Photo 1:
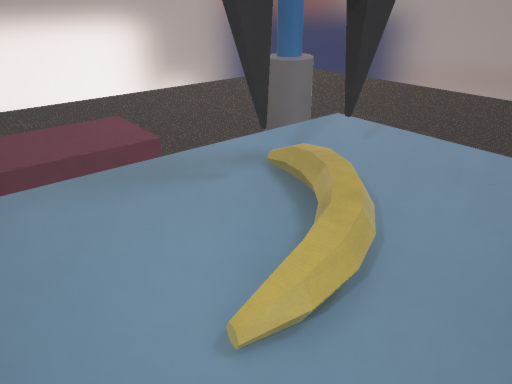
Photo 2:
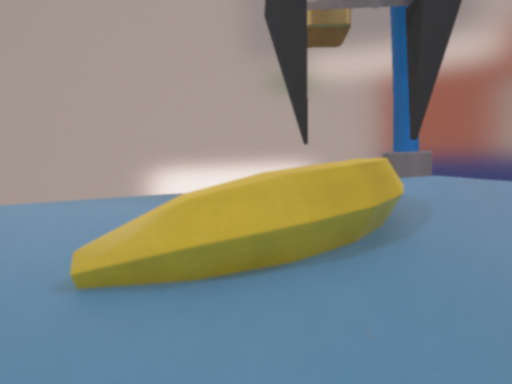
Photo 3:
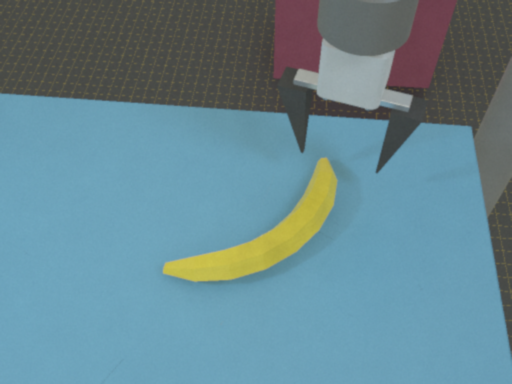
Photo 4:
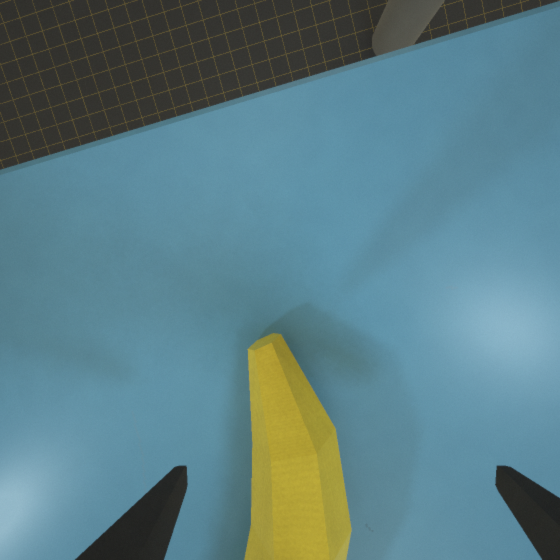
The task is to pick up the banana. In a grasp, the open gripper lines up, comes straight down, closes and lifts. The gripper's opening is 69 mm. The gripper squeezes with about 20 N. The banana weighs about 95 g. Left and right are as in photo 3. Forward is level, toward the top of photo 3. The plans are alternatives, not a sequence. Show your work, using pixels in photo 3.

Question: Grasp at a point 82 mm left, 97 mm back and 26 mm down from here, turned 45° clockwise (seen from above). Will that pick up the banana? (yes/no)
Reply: Open fingertips: (235, 236) and (268, 300)
Their height above the table: 10 mm
Way in: clear.
The fingers overlap it by 17 mm from their tips.
Width at the pads: 29 mm
Once gripped, the pads press on it head-on.
Weight: about 95 g
Center of mass: (275, 232), 37 mm horizontally from the middle of where it's gripped
The pads can hold that.
Answer: yes

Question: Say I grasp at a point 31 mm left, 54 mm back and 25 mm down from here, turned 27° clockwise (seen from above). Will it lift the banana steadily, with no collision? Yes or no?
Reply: Open fingertips: (280, 202) and (335, 248)
Their height above the table: 11 mm
Way in: clear.
The fingers overlap it by 16 mm from their tips.
Width at the pads: 31 mm
Once gripped, the pads press on it about 5° from head-on.
Weight: about 95 g
Center of mass: (275, 232), 29 mm horizontally from the middle of where it's gripped
The pads can hold that.
Answer: Yes
